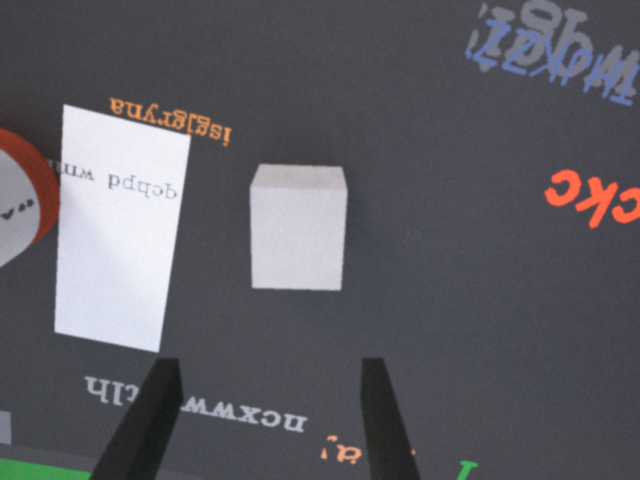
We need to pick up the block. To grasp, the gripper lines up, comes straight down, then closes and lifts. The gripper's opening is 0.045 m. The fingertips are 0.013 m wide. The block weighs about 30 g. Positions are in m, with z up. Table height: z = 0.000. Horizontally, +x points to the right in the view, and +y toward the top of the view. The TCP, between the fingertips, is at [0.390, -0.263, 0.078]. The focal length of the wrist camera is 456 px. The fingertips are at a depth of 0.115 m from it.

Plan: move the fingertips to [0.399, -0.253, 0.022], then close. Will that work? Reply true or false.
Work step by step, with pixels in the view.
Open fingertips: [244, 249] and [371, 249]
Their height above the table: 0.022 m
Way in: clear.
The fingers overlap it by 0.008 m from their tips.
Width at the pads: 0.030 m
Once gripped, the pads press on it head-on.
Weight: about 30 g
Center of mass: [298, 224], 0.007 m horizontally from the middle of where it's gripped
The pads can hold that.
Answer: true

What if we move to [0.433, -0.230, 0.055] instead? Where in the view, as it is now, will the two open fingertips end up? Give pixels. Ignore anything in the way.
[349, 222] and [514, 223]

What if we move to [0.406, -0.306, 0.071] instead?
[255, 475] and [404, 474]

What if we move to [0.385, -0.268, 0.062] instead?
[181, 355] and [338, 355]

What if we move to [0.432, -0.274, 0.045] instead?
[340, 336] and [476, 336]
